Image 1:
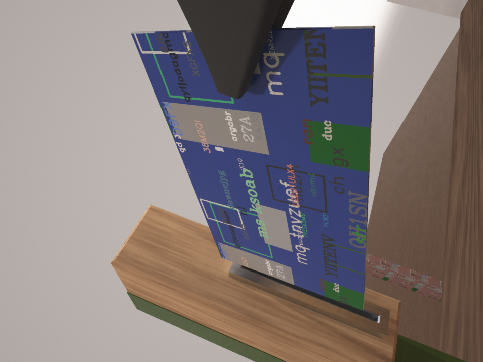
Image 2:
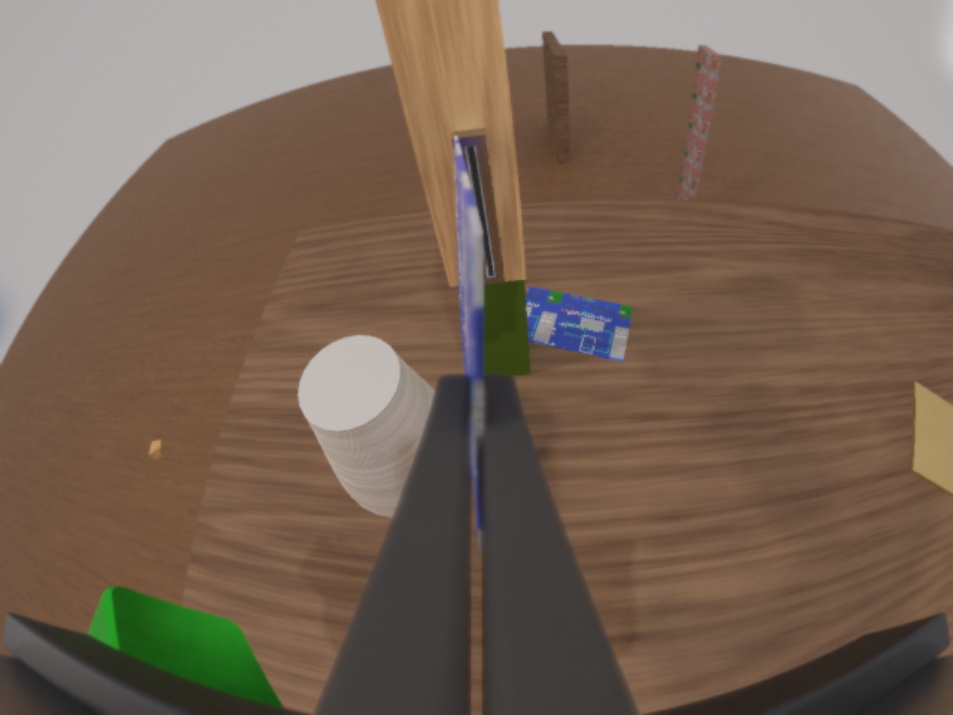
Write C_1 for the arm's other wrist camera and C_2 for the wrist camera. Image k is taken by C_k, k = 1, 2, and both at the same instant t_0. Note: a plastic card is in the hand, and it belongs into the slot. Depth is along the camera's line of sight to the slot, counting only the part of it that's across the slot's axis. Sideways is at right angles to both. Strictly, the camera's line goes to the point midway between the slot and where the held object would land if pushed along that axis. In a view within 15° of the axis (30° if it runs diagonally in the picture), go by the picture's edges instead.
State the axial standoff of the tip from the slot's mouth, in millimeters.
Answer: 15.4 mm

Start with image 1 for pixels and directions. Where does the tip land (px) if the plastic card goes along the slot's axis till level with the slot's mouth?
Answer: (278,295)

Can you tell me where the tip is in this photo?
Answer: (285,280)

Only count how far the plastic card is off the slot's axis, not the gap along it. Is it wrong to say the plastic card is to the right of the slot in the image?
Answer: Yes

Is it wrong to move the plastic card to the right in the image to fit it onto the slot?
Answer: No

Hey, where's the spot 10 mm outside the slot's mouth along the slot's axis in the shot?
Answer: (313,281)

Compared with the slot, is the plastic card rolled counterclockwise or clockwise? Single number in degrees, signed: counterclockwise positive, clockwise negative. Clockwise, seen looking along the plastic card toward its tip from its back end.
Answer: -8

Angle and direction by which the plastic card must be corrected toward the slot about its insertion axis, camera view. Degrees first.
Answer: 8° counterclockwise

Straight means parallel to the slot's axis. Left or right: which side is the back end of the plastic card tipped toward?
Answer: Left

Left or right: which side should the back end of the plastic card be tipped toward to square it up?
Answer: Right

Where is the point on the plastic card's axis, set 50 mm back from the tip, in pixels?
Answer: (260,172)

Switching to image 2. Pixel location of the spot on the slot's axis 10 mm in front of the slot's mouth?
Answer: (482,237)

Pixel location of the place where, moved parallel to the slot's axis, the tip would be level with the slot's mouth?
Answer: (459,197)

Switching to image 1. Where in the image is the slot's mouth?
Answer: (308,290)

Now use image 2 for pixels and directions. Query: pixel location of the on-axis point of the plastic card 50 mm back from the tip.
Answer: (466,305)

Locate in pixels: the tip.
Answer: (458,225)

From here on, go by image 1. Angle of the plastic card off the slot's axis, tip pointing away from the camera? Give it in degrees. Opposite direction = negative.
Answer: -3

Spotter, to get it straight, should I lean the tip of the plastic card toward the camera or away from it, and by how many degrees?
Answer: Away from the camera, 3°

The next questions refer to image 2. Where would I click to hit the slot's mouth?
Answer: (482,219)

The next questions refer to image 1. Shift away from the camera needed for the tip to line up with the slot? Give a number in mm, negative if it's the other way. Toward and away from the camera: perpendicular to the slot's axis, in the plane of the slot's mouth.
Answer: 7.8

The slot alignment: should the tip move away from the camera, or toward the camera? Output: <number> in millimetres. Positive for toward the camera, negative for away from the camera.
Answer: -7.8

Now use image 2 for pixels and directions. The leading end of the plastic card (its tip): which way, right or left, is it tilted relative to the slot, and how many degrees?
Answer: Left, 3°

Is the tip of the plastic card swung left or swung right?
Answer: It's swung left.
